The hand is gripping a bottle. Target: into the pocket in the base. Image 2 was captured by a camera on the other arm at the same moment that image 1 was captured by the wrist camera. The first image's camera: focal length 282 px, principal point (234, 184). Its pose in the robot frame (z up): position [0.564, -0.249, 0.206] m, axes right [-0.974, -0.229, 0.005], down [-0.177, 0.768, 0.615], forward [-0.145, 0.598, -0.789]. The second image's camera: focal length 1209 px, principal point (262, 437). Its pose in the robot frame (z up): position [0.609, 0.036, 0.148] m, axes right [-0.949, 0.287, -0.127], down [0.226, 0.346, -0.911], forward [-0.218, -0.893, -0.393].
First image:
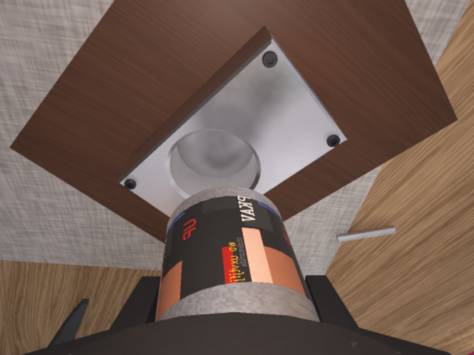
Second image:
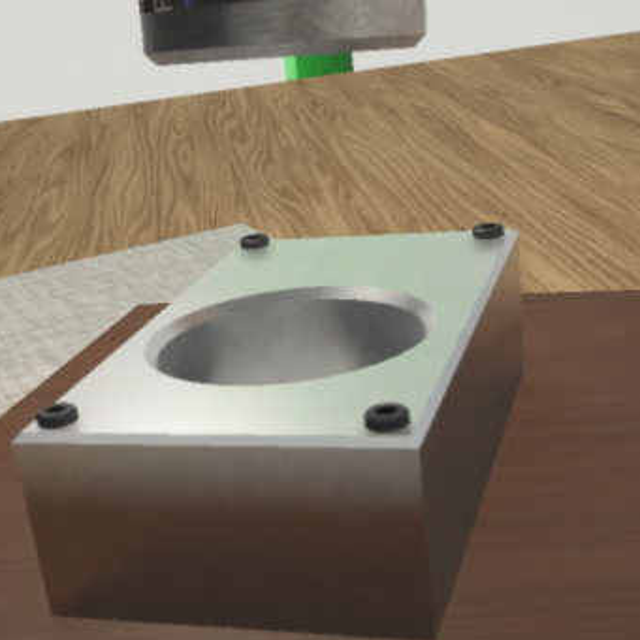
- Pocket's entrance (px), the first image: (213, 171)
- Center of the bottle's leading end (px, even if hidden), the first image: (225, 229)
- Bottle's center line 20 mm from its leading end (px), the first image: (229, 269)
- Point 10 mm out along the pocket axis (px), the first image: (212, 182)
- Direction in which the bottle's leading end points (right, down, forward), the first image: [-0.11, -0.56, 0.82]
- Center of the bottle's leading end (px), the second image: (285, 57)
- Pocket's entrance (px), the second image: (289, 330)
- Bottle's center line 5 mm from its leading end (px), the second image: (283, 25)
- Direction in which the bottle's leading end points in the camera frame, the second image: [0.07, 0.95, 0.30]
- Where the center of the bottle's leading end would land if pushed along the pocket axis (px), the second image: (315, 316)
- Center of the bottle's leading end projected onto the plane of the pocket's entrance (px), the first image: (226, 167)
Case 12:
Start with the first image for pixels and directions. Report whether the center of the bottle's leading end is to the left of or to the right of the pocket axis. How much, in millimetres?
7 mm right
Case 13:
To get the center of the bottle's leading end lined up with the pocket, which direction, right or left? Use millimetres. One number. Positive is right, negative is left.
-7
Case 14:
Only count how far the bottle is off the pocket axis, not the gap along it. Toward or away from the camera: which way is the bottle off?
Toward the camera
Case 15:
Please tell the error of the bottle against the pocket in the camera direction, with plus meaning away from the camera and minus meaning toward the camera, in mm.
-3 mm
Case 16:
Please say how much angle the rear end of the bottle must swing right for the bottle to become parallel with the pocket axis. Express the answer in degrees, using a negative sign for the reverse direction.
-6
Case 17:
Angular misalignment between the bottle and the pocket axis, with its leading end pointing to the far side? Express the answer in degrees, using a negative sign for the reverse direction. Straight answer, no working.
4
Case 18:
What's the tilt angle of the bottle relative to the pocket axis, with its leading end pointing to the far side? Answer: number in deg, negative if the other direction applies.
4
